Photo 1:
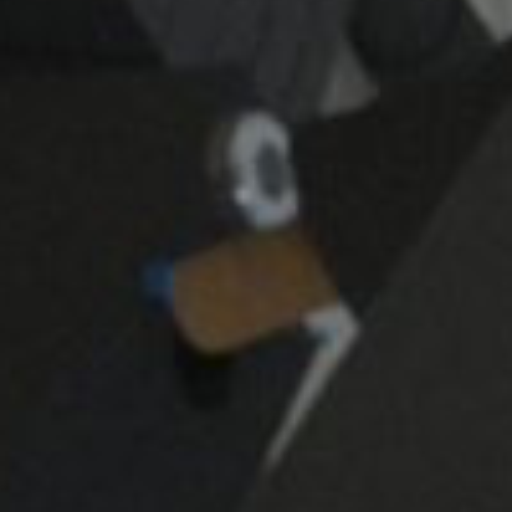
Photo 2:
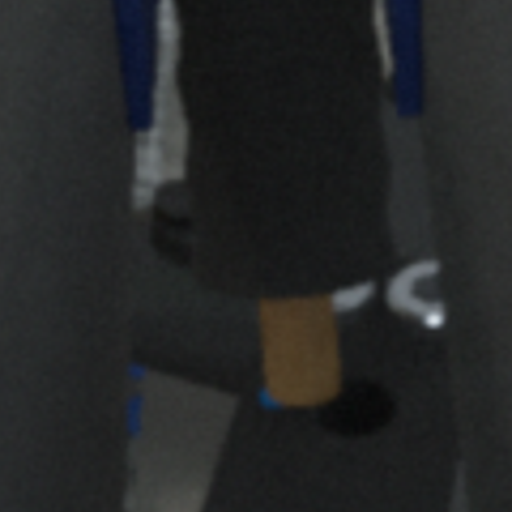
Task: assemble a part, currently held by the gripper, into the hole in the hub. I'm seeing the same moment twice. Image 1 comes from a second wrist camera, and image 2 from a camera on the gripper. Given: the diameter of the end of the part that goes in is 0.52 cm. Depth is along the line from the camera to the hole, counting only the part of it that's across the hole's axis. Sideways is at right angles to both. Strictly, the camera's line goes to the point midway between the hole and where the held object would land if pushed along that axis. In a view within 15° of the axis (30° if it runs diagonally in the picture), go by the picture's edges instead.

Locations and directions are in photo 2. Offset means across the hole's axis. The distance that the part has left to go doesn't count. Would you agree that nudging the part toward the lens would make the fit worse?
No
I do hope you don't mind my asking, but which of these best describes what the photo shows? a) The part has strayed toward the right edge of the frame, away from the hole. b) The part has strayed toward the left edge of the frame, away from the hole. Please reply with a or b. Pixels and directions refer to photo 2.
b
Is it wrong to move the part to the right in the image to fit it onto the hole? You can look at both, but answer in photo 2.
No
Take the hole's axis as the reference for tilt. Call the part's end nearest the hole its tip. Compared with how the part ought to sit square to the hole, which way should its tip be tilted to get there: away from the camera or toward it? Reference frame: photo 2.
Away from the camera
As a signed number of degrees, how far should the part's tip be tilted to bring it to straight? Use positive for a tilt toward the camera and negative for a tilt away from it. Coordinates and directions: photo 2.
-21°
